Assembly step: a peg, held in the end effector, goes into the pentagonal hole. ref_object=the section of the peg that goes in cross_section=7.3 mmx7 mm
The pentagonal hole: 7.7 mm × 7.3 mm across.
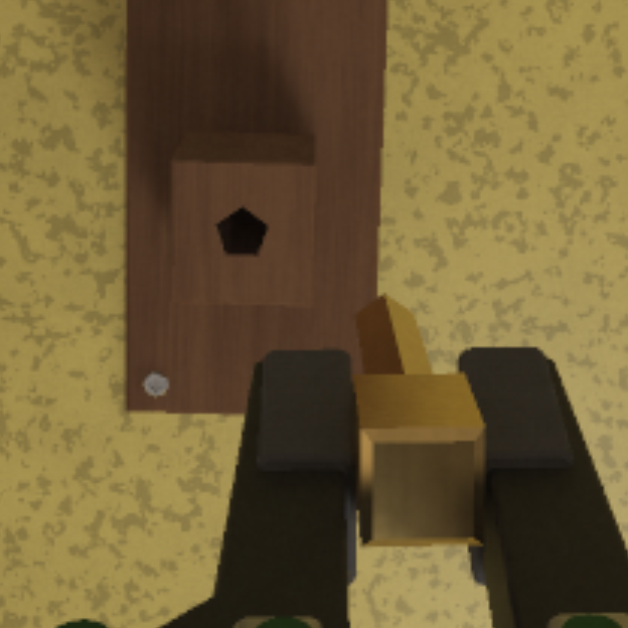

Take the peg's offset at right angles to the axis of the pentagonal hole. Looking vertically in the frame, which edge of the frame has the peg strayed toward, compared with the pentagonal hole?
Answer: The bottom edge
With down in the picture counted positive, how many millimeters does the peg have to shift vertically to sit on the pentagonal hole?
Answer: -3.5 mm
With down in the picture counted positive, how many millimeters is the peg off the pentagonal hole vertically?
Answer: 3.5 mm
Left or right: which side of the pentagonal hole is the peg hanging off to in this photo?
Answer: right
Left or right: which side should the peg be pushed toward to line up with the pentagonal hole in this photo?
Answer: left
